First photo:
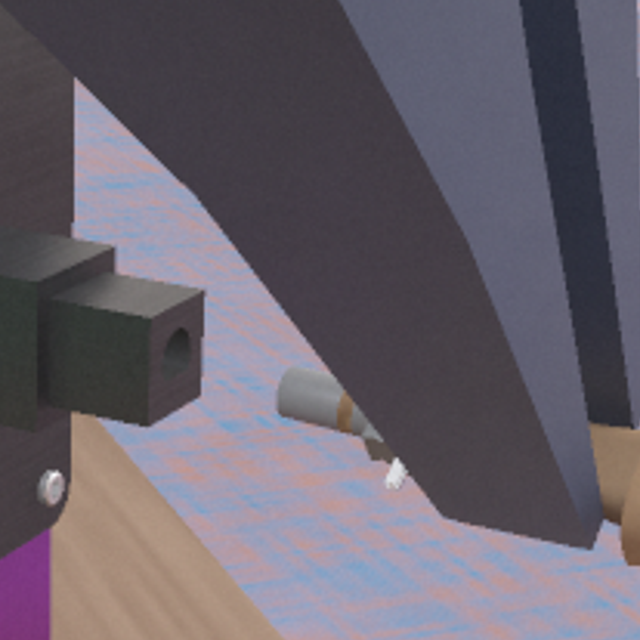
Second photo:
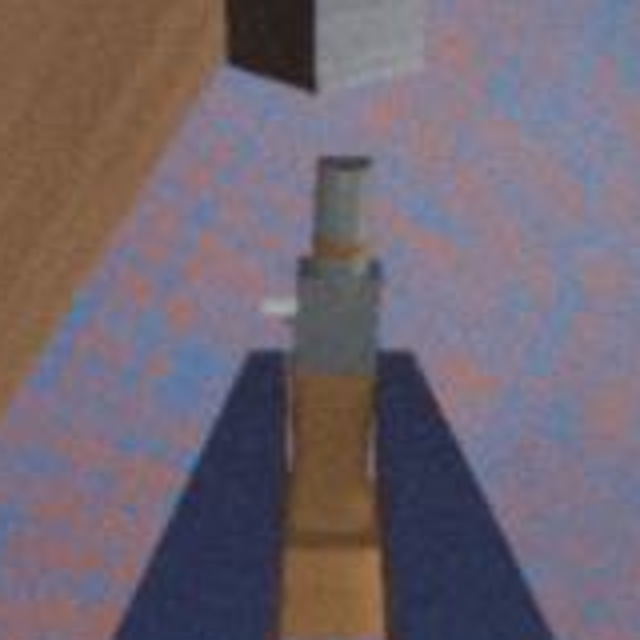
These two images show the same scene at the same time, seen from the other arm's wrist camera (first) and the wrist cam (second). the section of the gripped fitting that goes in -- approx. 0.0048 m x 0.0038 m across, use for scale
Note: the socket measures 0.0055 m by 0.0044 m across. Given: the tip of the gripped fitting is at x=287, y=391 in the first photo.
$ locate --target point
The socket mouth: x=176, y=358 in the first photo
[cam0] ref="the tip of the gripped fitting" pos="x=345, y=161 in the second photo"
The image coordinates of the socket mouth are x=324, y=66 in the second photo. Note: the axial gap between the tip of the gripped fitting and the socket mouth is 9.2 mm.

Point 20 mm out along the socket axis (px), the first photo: x=378, y=397
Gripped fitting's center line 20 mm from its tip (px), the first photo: x=489, y=442
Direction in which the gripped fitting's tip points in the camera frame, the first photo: [-0.85, -0.29, 0.45]
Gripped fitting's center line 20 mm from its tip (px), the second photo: x=334, y=373
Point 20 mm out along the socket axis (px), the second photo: x=326, y=307
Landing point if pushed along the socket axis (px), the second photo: x=345, y=49
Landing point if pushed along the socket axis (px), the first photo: x=198, y=373
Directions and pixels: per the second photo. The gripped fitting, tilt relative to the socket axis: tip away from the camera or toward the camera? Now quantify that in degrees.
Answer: 0°
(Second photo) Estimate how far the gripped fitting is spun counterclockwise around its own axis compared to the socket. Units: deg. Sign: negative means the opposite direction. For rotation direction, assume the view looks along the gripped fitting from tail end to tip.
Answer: 41
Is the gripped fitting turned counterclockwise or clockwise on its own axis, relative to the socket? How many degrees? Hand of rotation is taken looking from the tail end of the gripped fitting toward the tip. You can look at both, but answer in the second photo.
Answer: 41° counterclockwise
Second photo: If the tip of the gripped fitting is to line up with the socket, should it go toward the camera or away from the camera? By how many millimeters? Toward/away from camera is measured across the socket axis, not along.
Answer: 5.0 mm toward
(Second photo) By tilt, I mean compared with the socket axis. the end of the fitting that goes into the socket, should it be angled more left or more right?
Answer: left
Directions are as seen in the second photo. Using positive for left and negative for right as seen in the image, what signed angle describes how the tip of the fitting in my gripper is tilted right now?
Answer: -3°
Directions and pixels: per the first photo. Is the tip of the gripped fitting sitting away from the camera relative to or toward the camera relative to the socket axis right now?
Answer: Away
